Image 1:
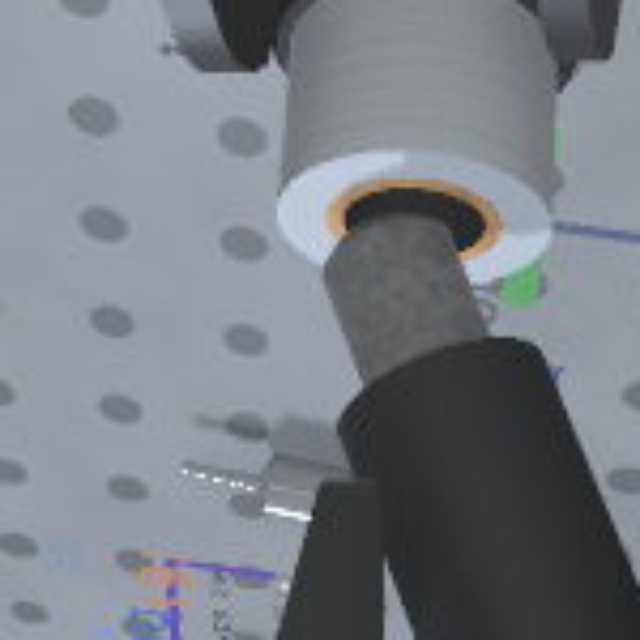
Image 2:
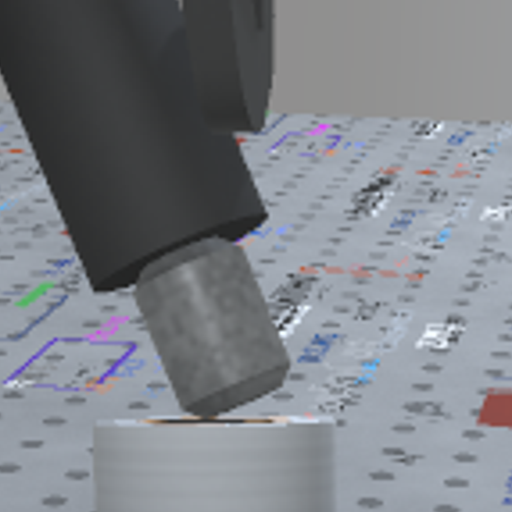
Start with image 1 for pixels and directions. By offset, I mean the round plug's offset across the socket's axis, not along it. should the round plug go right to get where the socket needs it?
yes
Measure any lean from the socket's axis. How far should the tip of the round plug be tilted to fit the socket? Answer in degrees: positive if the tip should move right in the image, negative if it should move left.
+23°
